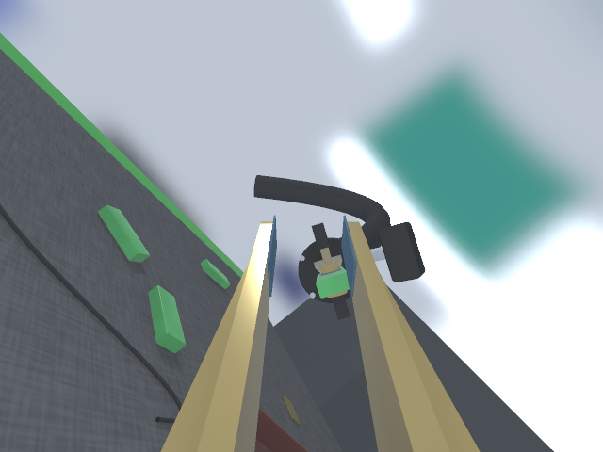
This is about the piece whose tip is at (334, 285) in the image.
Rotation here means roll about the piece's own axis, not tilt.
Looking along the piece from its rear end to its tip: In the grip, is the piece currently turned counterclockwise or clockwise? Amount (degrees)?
clockwise, 3°
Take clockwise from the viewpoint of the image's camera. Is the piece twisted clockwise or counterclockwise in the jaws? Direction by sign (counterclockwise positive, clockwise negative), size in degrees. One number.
3
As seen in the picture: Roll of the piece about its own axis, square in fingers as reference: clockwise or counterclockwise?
counterclockwise
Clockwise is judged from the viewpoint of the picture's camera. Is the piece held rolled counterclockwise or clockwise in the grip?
counterclockwise
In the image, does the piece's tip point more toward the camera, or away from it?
toward
